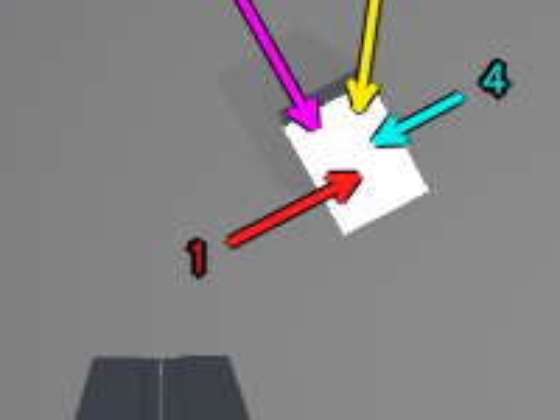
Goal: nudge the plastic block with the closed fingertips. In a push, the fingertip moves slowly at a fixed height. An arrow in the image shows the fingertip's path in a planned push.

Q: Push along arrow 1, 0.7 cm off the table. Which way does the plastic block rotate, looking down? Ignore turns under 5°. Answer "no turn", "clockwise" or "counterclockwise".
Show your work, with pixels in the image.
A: The push goes from (231, 242) to (355, 177).
In the image, it goes mostly right.
The center of mass is at (352, 150).
The push's line passes below the center of mass.
Pushing right, below the center of mass, turns it counterclockwise.
Answer: counterclockwise
